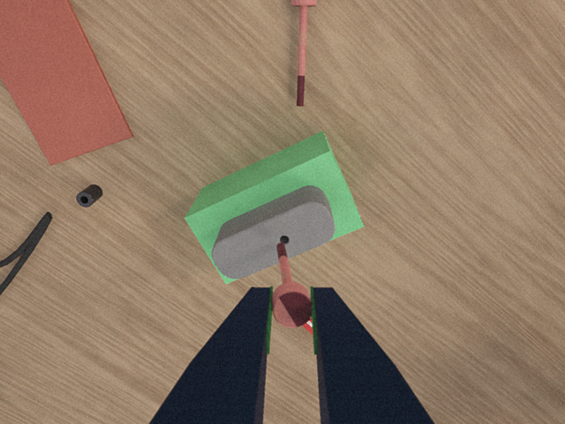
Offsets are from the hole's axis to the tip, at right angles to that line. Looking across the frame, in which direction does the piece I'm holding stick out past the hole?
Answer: To the left.
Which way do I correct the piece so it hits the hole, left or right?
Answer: right
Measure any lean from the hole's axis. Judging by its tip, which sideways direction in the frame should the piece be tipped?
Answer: Right
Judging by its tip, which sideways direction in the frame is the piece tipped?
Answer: Left
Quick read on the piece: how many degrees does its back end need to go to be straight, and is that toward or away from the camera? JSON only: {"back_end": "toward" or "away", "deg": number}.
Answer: {"back_end": "away", "deg": 7.7}
